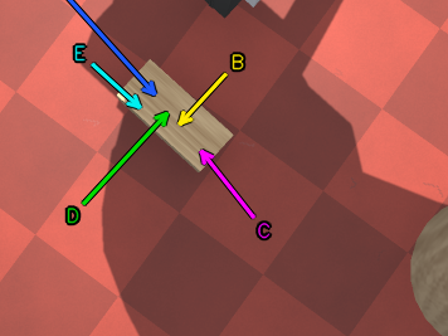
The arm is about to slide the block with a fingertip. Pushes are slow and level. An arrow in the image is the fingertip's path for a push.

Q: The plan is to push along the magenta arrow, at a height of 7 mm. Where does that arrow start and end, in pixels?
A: From (253, 216) to (202, 152)

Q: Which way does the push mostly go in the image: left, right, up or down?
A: up

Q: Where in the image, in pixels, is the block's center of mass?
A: (174, 116)

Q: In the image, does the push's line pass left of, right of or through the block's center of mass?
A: Through it

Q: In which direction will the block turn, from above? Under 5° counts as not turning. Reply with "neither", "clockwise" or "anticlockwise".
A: neither
